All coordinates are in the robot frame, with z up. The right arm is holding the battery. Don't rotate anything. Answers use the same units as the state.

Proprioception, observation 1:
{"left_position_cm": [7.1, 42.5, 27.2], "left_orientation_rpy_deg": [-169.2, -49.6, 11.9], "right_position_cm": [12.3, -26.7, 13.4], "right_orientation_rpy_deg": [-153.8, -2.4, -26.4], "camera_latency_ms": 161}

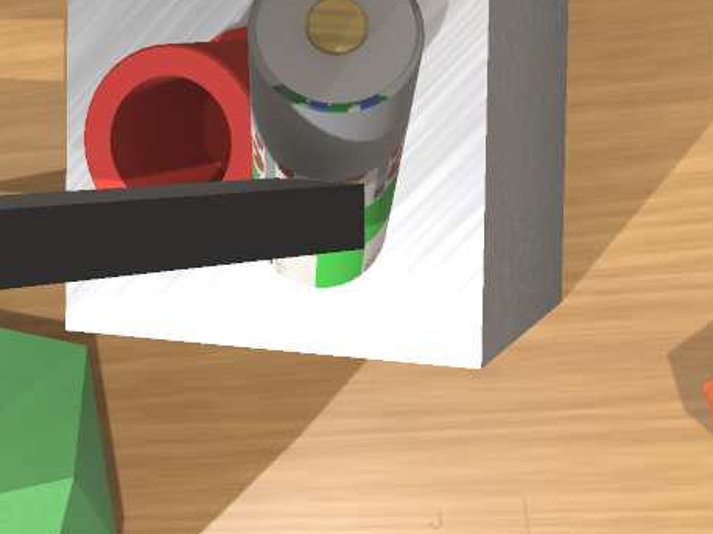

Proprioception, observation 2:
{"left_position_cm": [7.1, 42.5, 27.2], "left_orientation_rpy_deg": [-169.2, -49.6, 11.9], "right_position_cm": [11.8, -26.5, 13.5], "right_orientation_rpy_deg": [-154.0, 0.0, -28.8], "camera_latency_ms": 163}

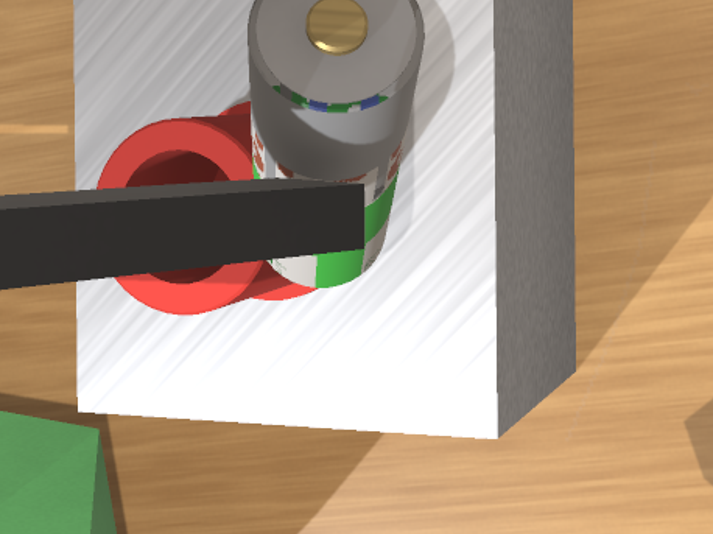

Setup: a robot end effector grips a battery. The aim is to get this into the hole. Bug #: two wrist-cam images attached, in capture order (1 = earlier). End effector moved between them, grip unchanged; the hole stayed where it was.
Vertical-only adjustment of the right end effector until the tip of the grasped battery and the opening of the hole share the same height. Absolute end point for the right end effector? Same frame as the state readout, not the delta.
[11.8, -26.5, 11.6]
